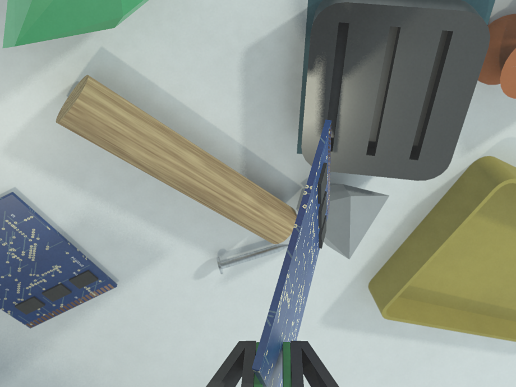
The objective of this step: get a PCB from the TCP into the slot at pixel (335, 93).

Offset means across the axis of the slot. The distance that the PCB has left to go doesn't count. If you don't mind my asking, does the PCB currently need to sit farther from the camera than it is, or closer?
closer
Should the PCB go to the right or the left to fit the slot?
It should go to the right.
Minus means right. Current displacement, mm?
0.9 mm
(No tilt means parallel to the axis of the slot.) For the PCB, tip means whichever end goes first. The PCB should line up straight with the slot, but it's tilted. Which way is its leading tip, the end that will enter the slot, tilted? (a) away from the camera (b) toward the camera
b
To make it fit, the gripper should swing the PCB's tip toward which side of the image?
Left
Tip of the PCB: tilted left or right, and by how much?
Right by 9°
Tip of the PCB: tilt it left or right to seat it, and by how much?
Left by 9°
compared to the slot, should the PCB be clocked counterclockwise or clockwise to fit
clockwise
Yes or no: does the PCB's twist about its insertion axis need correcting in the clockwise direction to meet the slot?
Yes
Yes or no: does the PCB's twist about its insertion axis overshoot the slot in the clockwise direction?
No
